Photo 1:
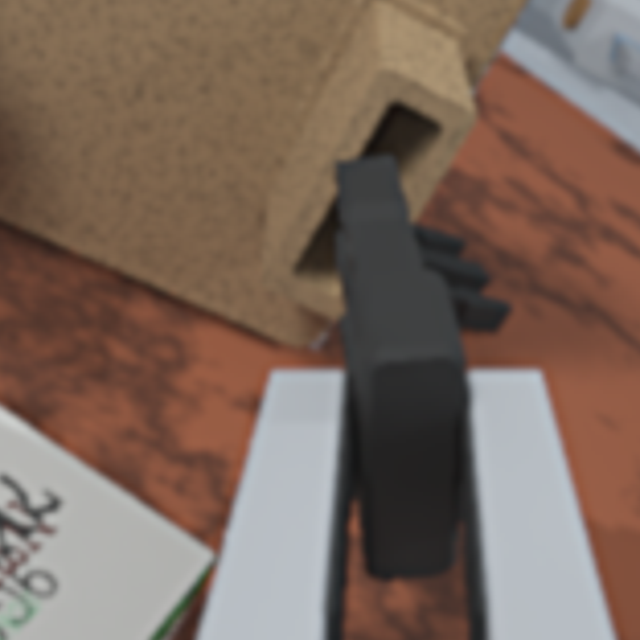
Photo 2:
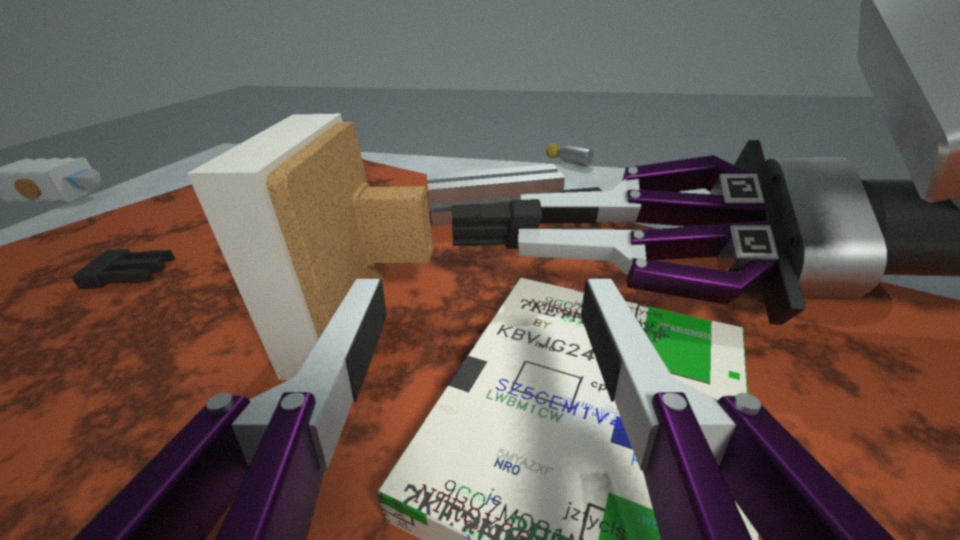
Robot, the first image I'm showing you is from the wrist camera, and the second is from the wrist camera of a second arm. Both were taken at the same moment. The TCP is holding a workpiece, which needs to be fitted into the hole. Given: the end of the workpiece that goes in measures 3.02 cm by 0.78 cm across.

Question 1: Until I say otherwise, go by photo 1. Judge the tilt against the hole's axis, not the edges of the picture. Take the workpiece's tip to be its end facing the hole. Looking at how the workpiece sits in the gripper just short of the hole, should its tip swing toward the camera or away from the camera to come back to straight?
Its tip should swing 7° away from the camera.

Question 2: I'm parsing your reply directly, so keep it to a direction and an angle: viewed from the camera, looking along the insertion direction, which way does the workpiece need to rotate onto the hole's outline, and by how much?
clockwise 30°

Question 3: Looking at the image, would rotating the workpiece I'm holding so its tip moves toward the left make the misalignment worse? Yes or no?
Yes
